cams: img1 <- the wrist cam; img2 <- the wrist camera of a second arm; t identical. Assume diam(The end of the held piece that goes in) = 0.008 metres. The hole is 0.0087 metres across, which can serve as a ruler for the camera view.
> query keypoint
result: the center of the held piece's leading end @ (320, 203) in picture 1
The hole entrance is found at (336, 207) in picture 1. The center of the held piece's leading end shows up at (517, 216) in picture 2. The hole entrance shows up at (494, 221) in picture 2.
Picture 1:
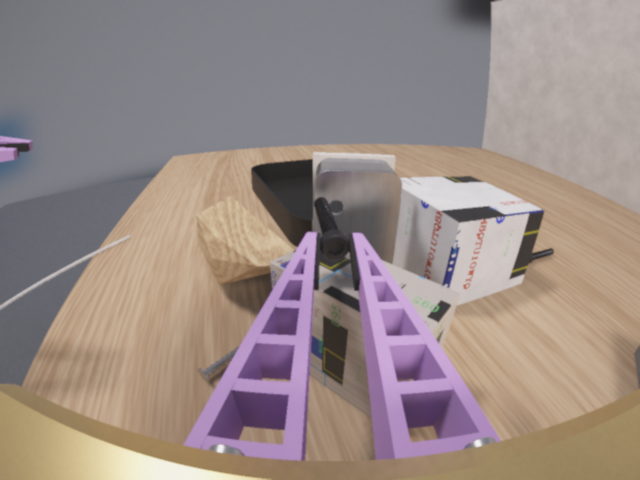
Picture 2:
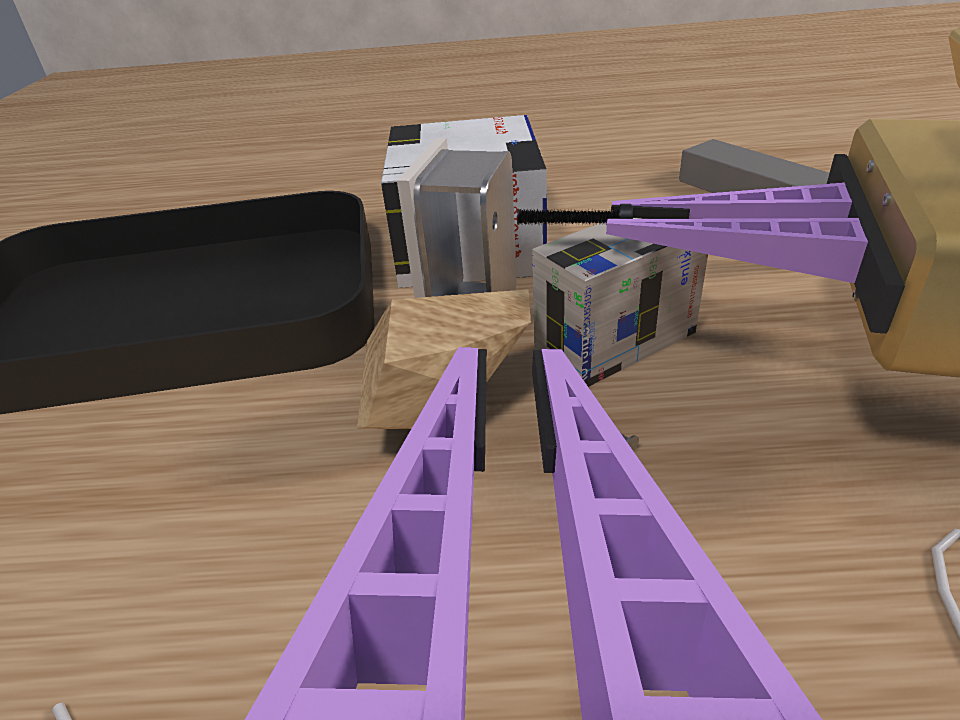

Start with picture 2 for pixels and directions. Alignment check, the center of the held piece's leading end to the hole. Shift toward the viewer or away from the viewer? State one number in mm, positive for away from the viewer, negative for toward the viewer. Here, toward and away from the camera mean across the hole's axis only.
11.8
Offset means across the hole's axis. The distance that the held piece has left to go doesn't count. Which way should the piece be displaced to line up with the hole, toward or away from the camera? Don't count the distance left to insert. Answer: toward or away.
away
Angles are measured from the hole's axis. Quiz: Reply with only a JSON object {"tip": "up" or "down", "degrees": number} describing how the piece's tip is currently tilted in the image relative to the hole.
{"tip": "down", "degrees": 2.8}
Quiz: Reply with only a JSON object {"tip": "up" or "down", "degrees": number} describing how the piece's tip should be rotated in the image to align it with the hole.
{"tip": "up", "degrees": 2.8}
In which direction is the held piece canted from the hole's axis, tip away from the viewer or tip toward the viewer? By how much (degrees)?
Toward, 7.0 degrees
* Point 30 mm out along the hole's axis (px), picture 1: (338, 227)
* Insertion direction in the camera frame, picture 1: [0.02, -0.45, 0.89]
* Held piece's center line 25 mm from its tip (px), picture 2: (570, 217)
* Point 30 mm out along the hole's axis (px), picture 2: (554, 224)
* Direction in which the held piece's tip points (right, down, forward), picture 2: [-0.99, -0.04, 0.14]
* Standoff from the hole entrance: 13.9 mm
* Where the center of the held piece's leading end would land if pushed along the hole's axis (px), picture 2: (489, 215)
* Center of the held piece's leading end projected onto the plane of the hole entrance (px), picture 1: (321, 195)
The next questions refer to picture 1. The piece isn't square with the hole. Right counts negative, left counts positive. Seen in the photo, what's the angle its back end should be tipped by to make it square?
7.5°
